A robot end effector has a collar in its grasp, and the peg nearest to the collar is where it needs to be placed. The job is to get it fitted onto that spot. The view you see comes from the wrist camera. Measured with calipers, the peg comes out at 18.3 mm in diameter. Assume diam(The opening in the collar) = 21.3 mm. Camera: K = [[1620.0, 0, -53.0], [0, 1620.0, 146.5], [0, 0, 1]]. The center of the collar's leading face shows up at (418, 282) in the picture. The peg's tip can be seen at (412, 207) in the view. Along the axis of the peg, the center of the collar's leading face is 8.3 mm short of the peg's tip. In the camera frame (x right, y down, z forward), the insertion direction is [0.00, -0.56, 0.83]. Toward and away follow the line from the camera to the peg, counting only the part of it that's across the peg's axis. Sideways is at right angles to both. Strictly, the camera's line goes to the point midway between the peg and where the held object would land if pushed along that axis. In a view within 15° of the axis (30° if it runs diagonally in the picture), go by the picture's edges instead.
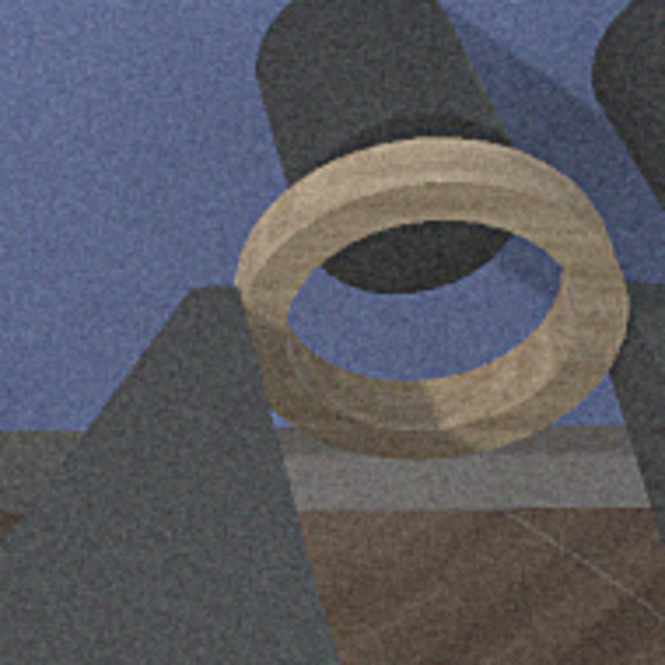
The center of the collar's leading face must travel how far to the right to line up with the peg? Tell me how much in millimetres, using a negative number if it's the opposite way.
1.6

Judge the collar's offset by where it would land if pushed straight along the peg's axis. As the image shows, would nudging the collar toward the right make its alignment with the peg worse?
No

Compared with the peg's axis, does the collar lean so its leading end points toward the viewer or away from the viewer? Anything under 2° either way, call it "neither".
neither

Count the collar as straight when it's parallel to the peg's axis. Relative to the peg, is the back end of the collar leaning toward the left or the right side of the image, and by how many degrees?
Toward the left side, 5 degrees

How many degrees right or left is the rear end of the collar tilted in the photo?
5° left.
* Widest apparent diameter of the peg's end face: 233 px
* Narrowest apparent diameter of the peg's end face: 175 px
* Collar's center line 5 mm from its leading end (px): (428, 326)
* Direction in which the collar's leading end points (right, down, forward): [0.09, -0.60, 0.80]
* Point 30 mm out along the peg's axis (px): (519, 478)
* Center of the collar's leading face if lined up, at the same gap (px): (438, 271)
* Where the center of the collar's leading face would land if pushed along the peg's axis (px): (394, 217)
